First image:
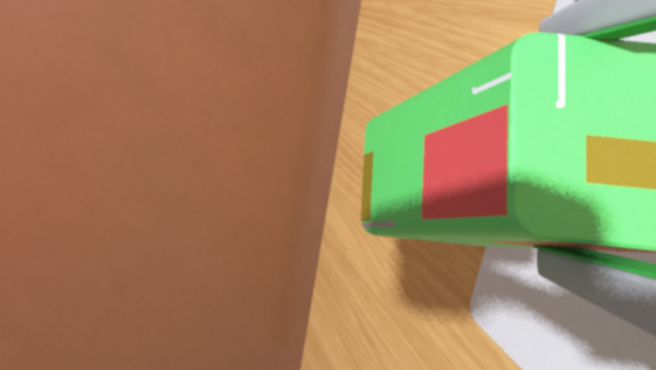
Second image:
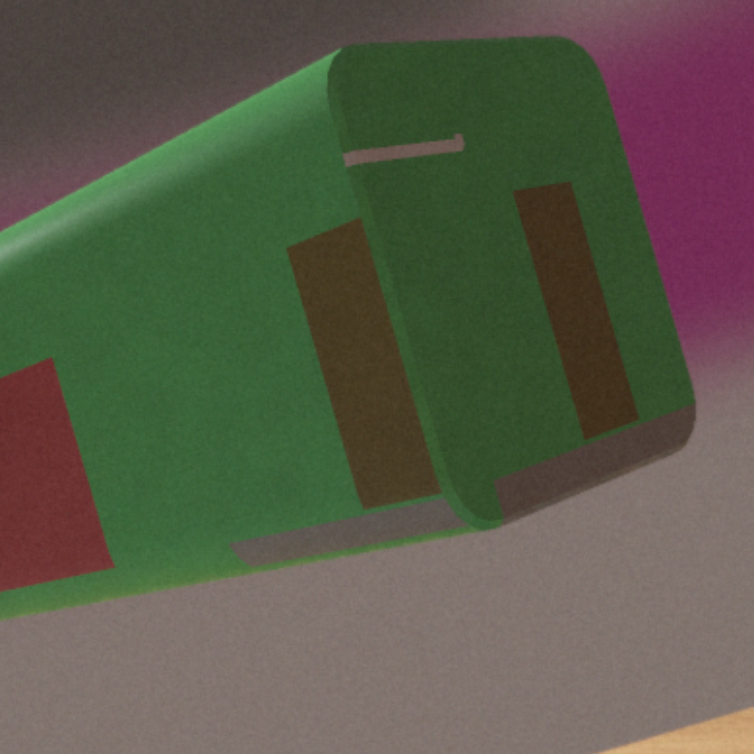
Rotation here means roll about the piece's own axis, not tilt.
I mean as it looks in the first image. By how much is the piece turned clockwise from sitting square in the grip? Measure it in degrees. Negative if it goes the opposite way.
6
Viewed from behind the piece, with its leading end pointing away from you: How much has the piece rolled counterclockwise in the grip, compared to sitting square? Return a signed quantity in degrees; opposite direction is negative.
-6
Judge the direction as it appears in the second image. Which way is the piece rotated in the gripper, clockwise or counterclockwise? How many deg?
Counterclockwise, 6°
